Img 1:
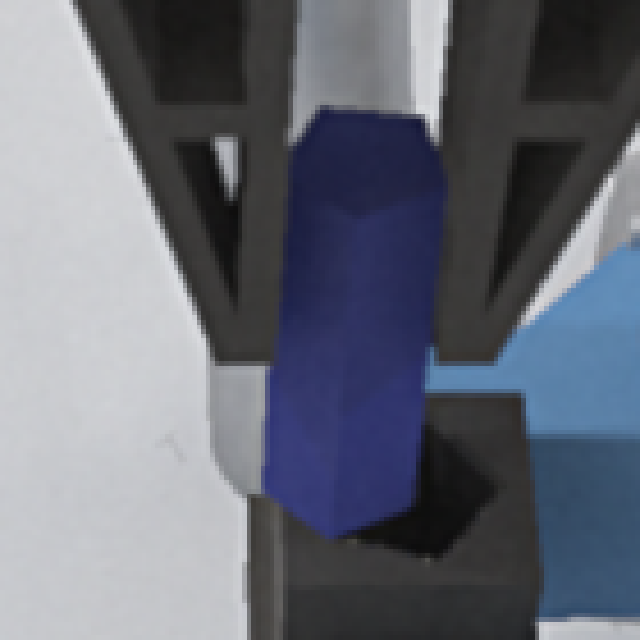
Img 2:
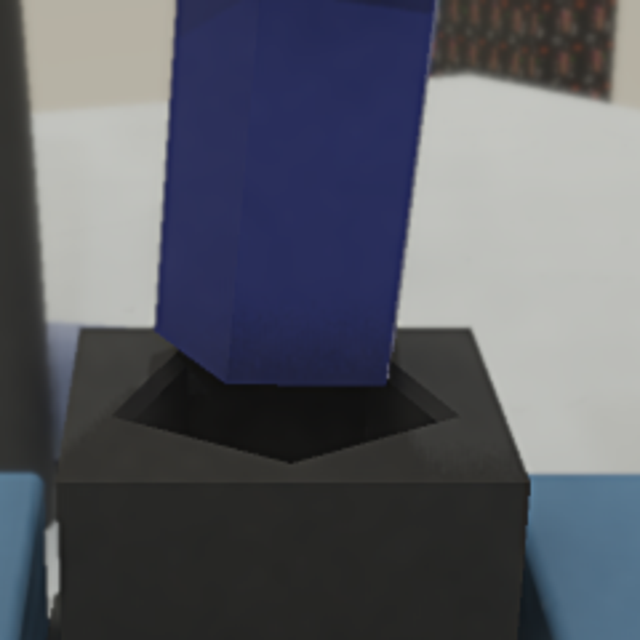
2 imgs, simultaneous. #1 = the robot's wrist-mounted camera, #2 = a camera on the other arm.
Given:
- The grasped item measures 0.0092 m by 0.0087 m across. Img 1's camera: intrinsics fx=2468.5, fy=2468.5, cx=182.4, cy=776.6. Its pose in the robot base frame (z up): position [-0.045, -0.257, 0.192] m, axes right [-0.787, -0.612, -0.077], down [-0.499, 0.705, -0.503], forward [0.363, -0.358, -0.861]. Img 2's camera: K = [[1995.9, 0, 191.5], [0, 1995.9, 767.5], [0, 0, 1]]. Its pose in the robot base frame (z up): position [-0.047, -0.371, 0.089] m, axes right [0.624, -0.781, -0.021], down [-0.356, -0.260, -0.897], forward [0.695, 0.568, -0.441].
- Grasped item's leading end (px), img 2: (284, 346)
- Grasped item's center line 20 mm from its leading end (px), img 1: (359, 228)
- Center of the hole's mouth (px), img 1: (407, 486)

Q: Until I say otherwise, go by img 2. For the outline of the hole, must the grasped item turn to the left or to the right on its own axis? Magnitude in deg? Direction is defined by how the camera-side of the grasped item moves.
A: Right, 27 degrees

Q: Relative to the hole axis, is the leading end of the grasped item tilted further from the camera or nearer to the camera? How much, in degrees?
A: 0 degrees
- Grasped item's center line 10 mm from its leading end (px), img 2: (312, 60)
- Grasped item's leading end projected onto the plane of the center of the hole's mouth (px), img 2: (283, 356)

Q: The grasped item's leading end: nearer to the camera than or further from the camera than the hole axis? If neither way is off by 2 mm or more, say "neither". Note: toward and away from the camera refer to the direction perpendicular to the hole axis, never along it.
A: Further

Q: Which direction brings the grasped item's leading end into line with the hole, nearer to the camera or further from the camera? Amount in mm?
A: Nearer, 4 mm
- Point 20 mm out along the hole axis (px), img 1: (434, 254)
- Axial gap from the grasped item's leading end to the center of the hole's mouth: 0 mm
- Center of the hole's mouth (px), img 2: (283, 396)
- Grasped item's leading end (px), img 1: (338, 480)

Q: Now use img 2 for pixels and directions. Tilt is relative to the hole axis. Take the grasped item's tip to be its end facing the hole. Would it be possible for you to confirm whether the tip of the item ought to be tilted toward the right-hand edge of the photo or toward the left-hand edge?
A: It ought to be tilted toward the right-hand edge.

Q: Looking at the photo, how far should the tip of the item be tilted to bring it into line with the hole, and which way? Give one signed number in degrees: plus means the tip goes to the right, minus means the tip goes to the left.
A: 4°
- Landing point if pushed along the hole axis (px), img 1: (338, 484)
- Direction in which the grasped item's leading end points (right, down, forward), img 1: [-0.01, 0.58, 0.81]
